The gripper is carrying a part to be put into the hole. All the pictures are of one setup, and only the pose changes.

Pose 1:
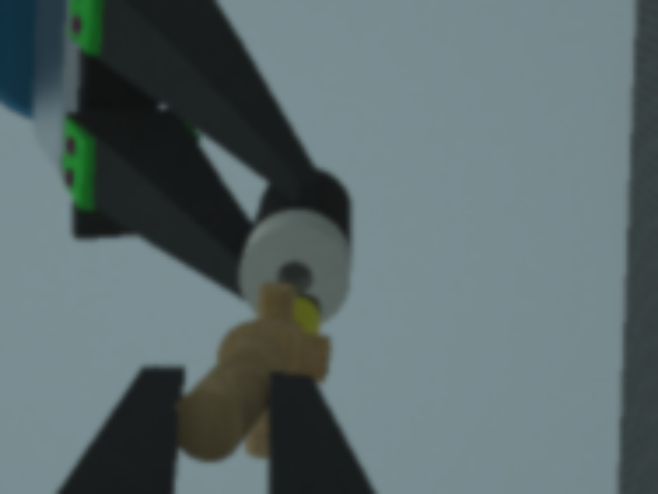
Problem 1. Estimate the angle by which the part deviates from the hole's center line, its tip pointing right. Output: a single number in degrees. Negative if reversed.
8

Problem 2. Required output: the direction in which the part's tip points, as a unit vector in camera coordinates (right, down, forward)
[0.27, -0.16, 0.95]

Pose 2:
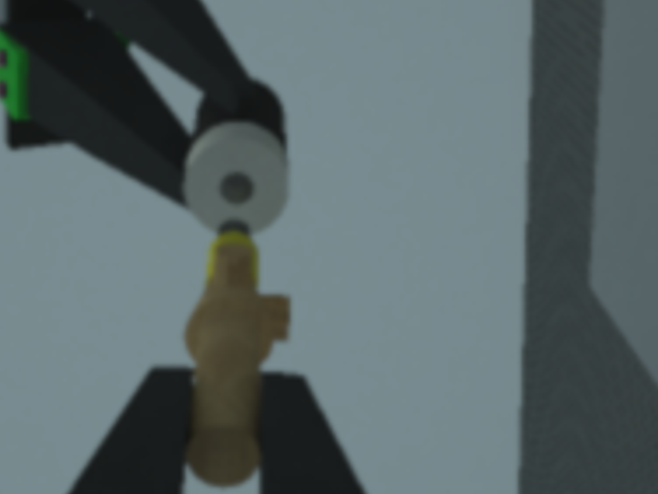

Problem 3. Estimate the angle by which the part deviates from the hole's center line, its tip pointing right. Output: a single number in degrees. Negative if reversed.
0

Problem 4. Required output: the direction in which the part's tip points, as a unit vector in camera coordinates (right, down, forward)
[0.06, -0.41, 0.91]

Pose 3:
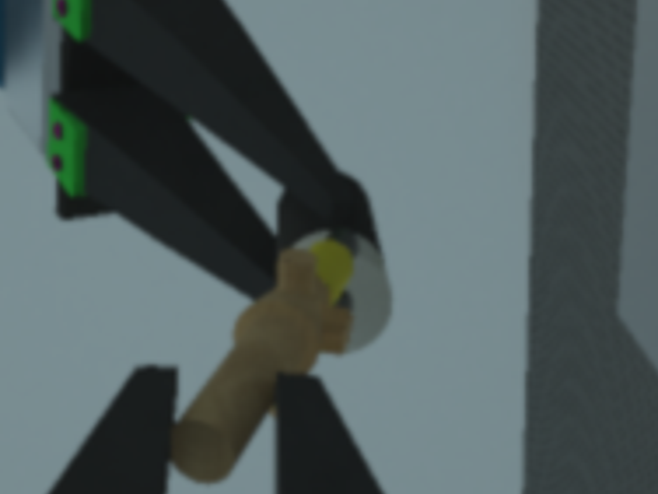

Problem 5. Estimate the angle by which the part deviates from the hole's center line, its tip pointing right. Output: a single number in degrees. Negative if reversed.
18

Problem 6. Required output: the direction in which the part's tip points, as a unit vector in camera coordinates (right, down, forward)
[0.37, -0.38, 0.85]

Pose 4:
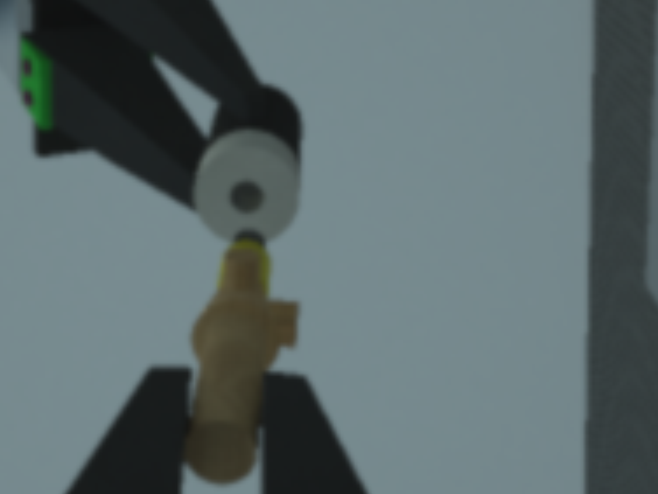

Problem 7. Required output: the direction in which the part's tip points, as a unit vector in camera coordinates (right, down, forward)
[0.11, -0.37, 0.92]

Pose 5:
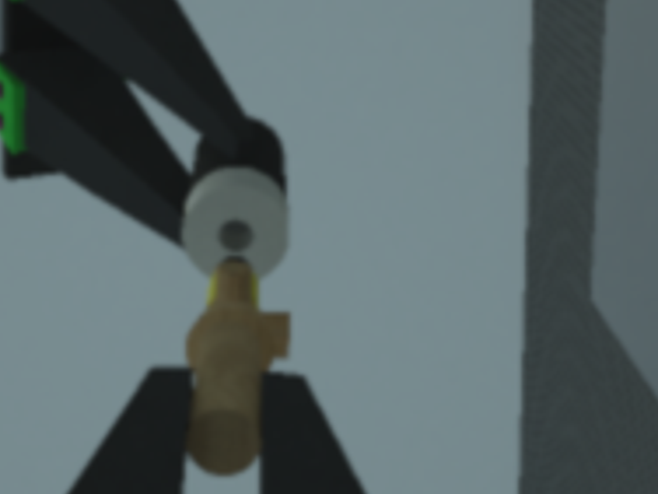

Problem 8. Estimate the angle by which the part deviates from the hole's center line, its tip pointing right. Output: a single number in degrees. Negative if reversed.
0

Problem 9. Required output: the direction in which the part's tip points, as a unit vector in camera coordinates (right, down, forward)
[0.07, -0.29, 0.96]

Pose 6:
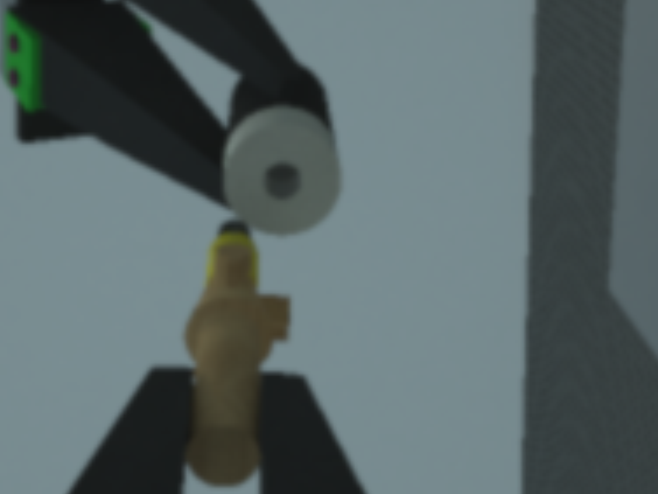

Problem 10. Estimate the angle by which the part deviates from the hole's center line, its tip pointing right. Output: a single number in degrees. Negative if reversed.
0

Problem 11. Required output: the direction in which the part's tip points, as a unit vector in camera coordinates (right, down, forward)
[0.06, -0.41, 0.91]

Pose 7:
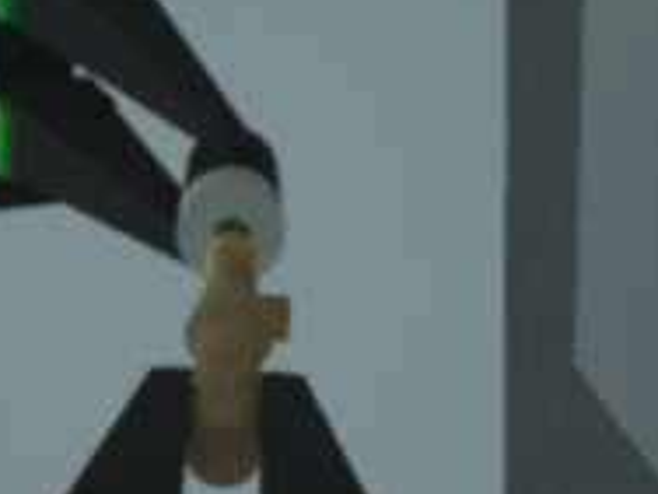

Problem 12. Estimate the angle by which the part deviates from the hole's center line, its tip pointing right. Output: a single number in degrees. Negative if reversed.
1

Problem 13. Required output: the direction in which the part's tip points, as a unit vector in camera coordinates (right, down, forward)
[0.06, -0.41, 0.91]
